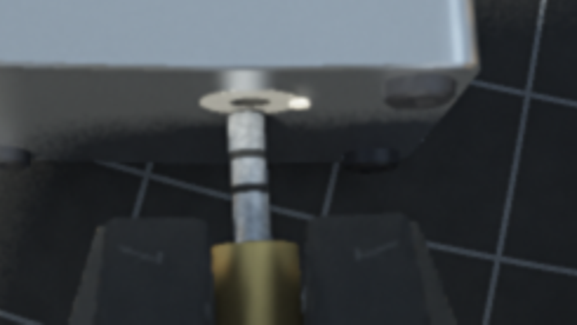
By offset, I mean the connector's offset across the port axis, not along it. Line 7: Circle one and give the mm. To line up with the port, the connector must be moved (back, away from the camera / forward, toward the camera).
Forward, toward the camera, 3.4 mm

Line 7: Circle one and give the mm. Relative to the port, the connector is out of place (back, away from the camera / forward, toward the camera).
Back, away from the camera, 3.4 mm

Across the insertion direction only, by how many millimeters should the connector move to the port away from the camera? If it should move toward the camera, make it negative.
-3.4 mm

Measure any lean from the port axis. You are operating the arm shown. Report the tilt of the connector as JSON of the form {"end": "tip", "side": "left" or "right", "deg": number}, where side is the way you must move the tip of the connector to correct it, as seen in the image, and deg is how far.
{"end": "tip", "side": "right", "deg": 2}

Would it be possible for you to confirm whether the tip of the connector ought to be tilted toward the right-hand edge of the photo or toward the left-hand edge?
It ought to be tilted toward the right-hand edge.
